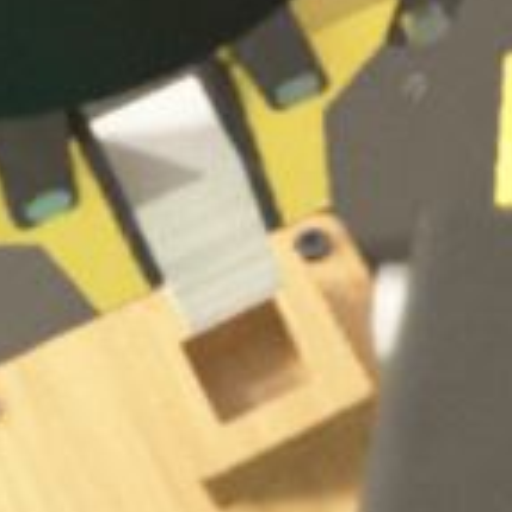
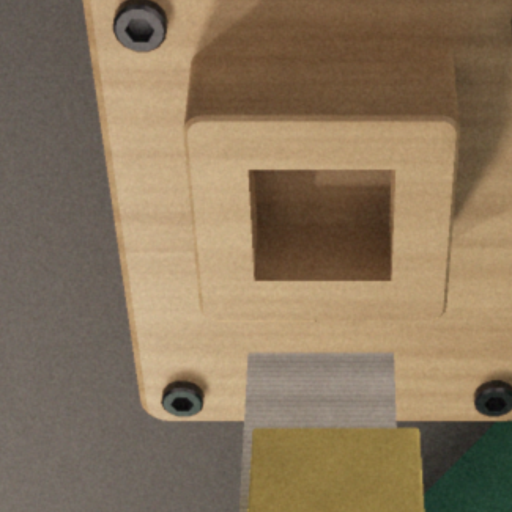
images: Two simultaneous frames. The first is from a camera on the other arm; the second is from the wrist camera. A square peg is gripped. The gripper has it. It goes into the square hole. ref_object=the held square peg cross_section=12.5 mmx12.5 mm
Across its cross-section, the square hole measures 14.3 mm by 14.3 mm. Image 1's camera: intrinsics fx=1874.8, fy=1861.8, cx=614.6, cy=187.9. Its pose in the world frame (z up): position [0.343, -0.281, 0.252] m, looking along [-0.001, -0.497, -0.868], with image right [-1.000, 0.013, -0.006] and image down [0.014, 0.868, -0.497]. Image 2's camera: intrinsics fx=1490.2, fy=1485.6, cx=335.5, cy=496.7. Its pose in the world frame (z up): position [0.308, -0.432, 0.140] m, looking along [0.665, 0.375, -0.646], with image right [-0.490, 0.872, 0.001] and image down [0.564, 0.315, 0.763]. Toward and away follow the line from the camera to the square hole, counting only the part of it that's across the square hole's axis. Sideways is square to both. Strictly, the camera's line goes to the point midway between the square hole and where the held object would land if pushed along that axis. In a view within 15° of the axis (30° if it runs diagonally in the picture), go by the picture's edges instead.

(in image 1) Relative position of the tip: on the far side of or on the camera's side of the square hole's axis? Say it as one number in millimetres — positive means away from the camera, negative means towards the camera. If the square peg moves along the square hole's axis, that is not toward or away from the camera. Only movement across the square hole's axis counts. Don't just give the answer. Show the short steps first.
Image 1: tip at (218,272), square hole at (247,360)
Image 2: tip at (321,402), square hole at (322,227)
Let g be the gap along the axis, d the offset away from image 1's camera, and s the offset to the right in image 1
s ≈ 0.8 mm
In image 1 it looks 11.4 mm out along the axis: 0.45 g + 0.89 d = 11.4
In image 2 it looks 15.4 mm out along the axis: 0.64 g - 0.05 d - 0.77 s = 15.4
Solving: g = 25.0 mm, d = 0.1 mm
Answer: 0.1
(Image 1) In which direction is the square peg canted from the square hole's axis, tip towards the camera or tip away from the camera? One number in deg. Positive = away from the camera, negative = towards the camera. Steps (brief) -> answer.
If it were straight, the square peg would be seen about 30° from end-on
It's seen about 30° from end-on
Its rear end leans 30 - 30 = 0°
Answer: 0
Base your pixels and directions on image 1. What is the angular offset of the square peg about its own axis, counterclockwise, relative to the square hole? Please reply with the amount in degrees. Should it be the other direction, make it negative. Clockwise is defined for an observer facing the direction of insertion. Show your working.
Across its tip, its midline runs from (170,295) to (264,249)
Matched to the square hole, that would run from (170,295) to (264,249)
So it's rolled about 0°
Answer: 0
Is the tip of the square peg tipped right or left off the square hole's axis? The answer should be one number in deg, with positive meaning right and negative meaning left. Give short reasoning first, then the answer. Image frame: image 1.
Tip at (218,272)
30 mm back along its center line: (165,146)
If it were straight, that would be at (165,147)
The difference has a component of 0.2 px left
At about 9.39 px/mm, that's 0.2 / 9.39 = 0.0 mm
Its rear end leans asin(0.0 / 30) = 0° that way
Answer: 0
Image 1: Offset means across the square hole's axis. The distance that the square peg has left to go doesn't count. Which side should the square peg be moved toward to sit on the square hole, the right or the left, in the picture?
left
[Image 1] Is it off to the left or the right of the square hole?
right
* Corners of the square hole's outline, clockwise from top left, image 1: (177,342), (273,295), (318,377), (221,427)
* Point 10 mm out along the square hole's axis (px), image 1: (234,328)
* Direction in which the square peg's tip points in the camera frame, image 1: [0.01, 0.50, 0.87]
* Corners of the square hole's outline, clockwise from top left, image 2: (248,169), (395,169), (391,281), (254,281)
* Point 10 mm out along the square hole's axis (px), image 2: (322,294)
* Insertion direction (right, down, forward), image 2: [0.00, -0.76, 0.65]
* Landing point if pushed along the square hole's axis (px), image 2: (322,221)
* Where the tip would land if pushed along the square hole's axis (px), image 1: (253,357)
